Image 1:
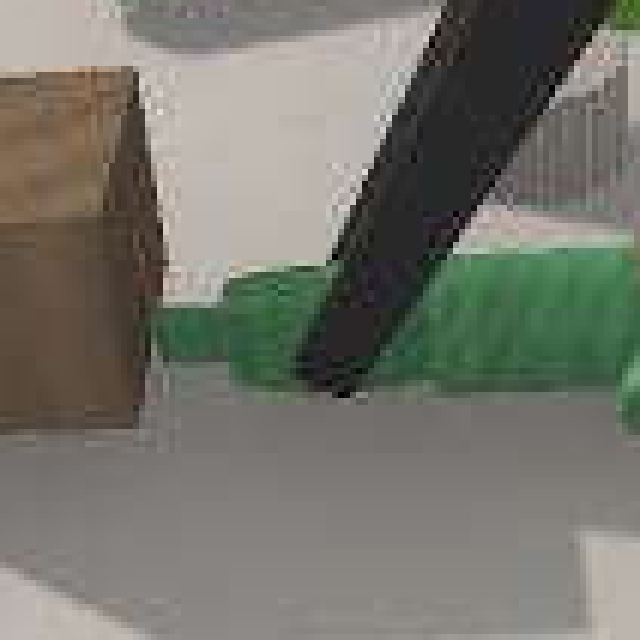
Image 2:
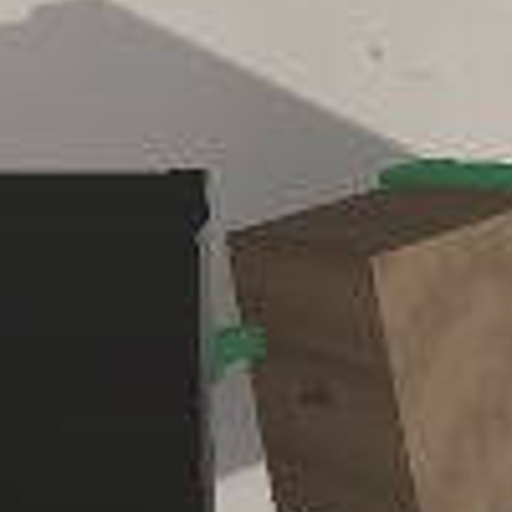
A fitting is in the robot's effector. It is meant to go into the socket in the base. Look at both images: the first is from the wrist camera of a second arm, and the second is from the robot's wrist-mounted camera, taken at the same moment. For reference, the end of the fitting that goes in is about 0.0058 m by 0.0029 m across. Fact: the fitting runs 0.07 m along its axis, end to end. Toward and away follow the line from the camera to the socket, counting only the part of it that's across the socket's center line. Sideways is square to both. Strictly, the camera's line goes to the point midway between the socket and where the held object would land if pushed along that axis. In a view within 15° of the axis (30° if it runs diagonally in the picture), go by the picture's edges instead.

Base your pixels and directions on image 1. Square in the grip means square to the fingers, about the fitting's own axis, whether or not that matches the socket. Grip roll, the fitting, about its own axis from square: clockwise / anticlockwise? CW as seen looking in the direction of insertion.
Anticlockwise
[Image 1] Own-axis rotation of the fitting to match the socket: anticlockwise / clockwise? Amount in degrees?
Hard to tell from this view: probably between 23.0° clockwise and 5.0° anticlockwise. A closer look or another angle would help.
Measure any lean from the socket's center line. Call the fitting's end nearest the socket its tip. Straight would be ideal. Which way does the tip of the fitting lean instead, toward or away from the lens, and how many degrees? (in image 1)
Away from the lens, 1.7°
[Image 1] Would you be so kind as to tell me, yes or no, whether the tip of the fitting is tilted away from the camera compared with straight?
Yes
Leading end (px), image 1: (159, 335)
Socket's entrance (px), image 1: (138, 258)
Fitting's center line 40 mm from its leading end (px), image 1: (545, 321)
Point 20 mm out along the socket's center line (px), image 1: (329, 246)
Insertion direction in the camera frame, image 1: [-0.99, 0.07, 0.09]
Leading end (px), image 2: (249, 338)
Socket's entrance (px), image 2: (308, 389)
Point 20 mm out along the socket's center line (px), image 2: (138, 454)
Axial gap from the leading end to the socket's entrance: 1.7 mm
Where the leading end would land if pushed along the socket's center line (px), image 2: (262, 334)
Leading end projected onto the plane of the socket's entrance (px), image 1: (143, 336)
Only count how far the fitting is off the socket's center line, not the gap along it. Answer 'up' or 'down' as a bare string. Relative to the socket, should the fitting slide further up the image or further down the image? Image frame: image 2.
down
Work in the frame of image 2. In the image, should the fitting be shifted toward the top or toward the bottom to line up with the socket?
Toward the bottom
